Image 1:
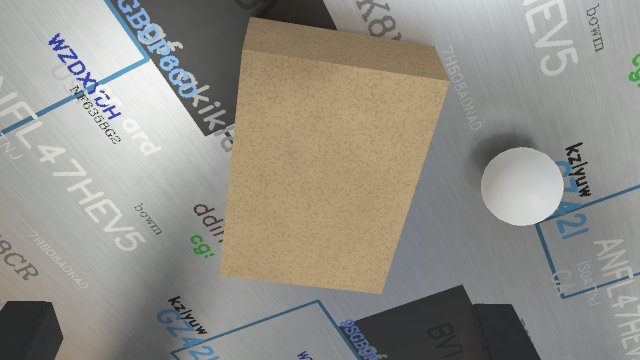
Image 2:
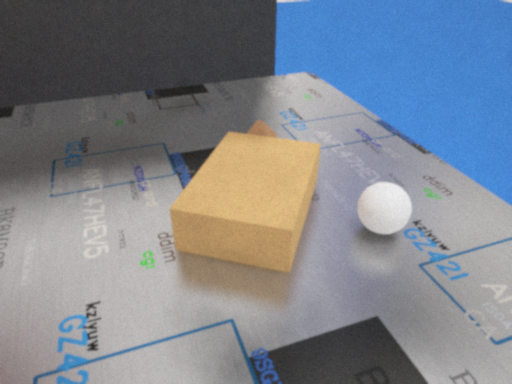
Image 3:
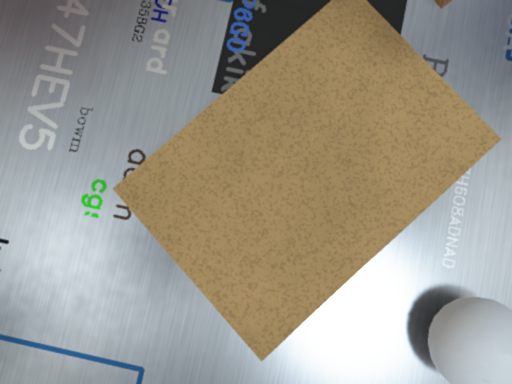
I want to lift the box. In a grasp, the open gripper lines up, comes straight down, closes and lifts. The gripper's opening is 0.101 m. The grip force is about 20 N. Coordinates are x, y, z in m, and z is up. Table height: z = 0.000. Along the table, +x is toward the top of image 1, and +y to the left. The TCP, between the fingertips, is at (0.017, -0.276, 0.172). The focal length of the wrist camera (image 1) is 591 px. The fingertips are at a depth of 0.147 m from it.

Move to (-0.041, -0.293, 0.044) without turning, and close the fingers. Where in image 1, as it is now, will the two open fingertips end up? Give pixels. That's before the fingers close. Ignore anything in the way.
(216, 198) and (426, 200)

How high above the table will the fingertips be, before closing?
0.044 m

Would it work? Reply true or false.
false
